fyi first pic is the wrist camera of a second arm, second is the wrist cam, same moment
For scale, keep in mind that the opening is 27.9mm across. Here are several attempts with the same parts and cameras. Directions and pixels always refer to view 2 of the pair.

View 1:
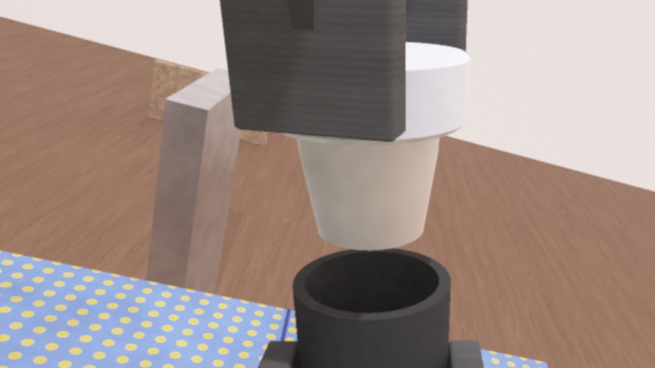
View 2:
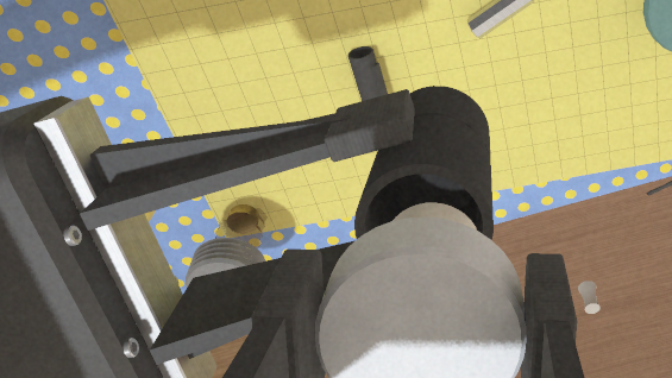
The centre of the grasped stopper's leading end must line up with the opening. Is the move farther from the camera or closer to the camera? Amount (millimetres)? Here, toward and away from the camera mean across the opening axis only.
1.2 mm farther
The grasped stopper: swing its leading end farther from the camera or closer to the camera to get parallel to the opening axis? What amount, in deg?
0°
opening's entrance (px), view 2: (424, 228)
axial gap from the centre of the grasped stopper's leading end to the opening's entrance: 10.3 mm

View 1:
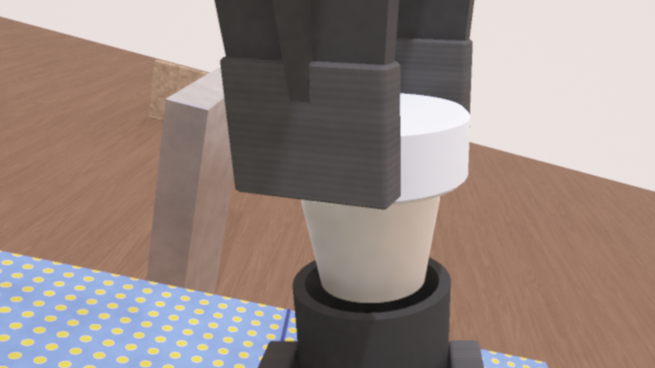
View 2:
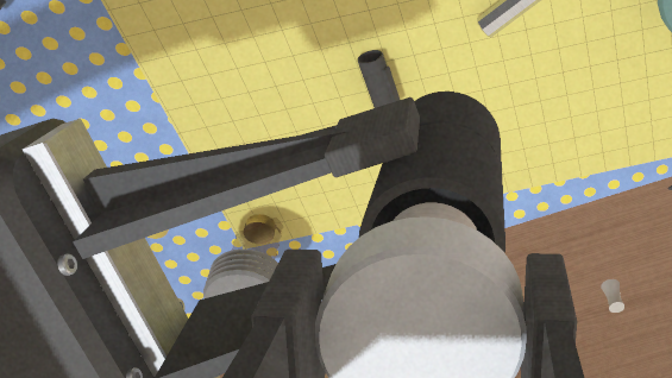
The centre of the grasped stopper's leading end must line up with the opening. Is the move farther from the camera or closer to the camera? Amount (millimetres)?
0.1 mm closer
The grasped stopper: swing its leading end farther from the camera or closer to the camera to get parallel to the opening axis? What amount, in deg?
0°
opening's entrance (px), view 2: (432, 244)
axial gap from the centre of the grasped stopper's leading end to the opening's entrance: 0.3 mm

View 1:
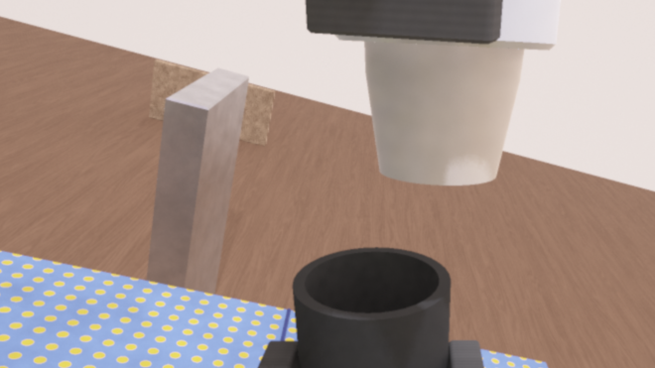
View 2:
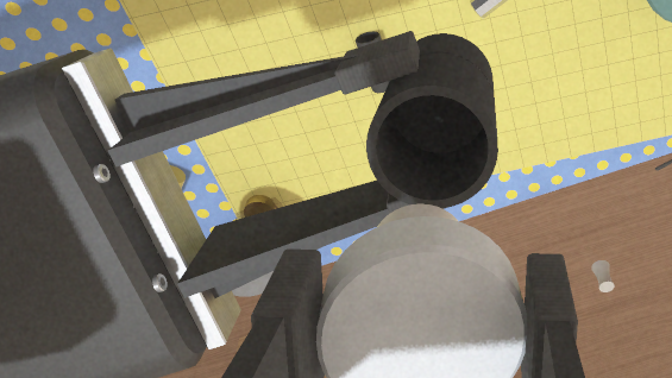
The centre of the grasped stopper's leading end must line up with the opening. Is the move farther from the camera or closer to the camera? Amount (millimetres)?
14.1 mm closer
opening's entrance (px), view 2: (432, 149)
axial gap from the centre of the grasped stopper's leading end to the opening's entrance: 25.0 mm

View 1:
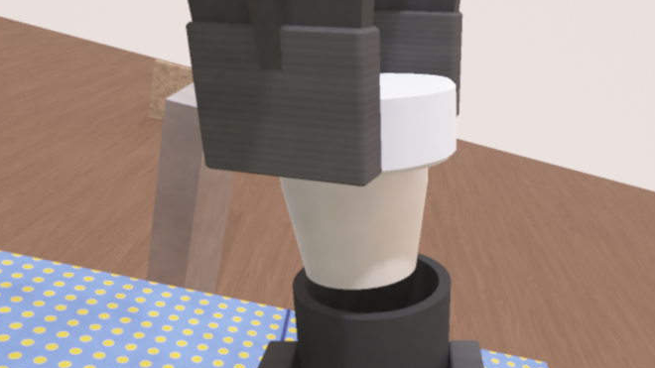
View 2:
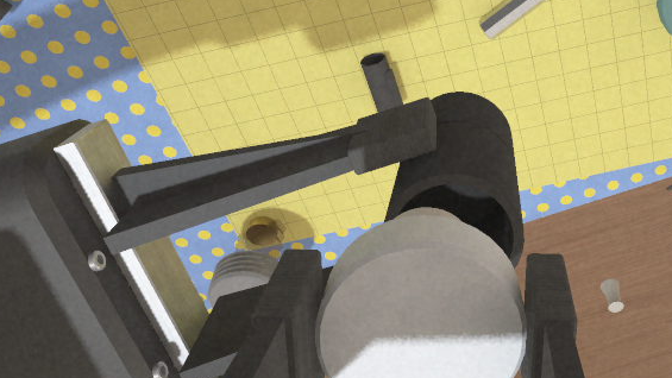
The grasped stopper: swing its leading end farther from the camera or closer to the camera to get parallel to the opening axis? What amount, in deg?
3° closer
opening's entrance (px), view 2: (453, 239)
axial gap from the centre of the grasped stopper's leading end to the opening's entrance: 5.7 mm
